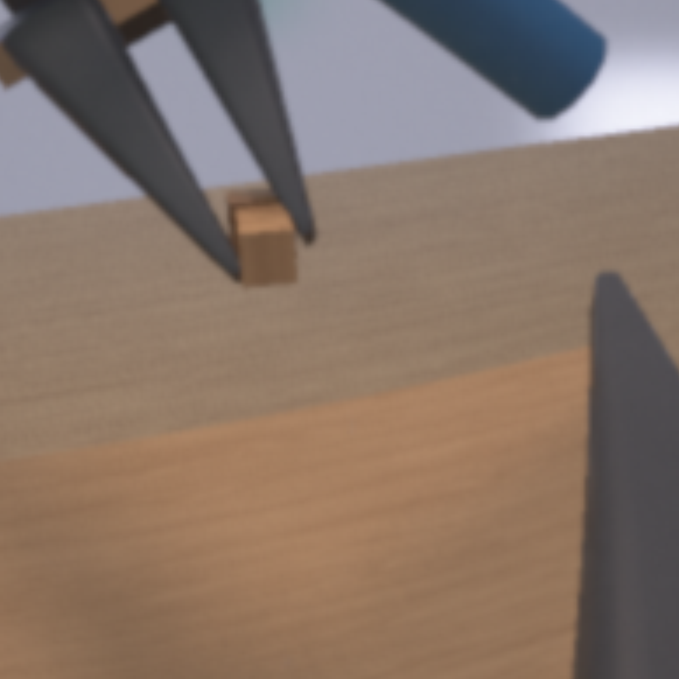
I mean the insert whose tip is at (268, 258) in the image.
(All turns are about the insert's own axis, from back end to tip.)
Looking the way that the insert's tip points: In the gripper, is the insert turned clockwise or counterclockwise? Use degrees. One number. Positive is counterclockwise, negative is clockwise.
25
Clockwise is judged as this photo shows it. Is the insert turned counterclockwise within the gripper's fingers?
no
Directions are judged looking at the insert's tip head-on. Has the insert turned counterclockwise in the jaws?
no
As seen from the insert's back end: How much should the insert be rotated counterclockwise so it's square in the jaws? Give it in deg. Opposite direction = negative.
-25
